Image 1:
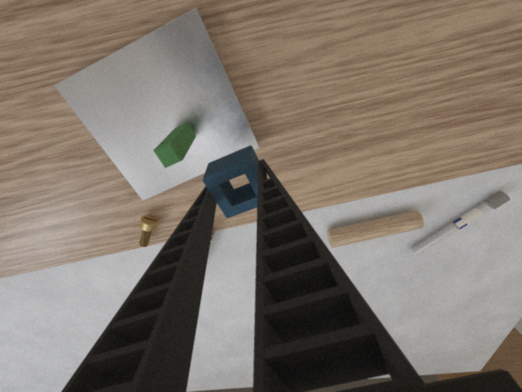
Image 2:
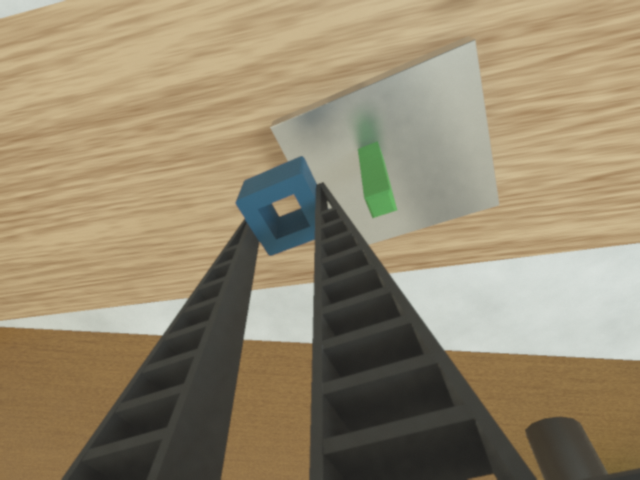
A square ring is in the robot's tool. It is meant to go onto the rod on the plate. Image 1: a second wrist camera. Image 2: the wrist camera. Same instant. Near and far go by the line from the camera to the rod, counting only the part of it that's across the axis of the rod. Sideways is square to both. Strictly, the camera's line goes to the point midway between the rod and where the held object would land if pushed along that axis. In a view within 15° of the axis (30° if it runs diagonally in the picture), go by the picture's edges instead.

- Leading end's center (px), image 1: (239, 174)
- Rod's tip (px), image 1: (167, 156)
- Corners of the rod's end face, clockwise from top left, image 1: (155, 152), (170, 145), (179, 159), (165, 166)
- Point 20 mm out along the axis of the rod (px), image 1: (157, 169)
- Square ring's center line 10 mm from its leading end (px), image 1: (238, 183)
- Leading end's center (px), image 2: (287, 196)
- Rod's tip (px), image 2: (381, 205)
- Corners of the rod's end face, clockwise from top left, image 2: (367, 200), (388, 193), (394, 210), (374, 217)
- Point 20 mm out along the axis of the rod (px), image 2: (386, 233)
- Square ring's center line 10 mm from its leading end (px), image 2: (285, 207)
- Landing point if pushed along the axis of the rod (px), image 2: (289, 186)
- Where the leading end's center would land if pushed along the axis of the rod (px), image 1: (239, 168)
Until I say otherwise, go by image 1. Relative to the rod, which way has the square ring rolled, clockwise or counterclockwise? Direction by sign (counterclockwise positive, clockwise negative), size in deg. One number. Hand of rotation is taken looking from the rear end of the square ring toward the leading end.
0
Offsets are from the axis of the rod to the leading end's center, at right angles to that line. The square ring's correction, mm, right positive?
-39.8 mm
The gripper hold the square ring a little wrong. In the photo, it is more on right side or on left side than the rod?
Right side
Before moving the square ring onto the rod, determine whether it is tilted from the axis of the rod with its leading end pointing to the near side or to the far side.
Near side
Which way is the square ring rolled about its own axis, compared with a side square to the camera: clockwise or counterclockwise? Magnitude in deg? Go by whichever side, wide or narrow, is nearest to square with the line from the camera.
Counterclockwise, 31°
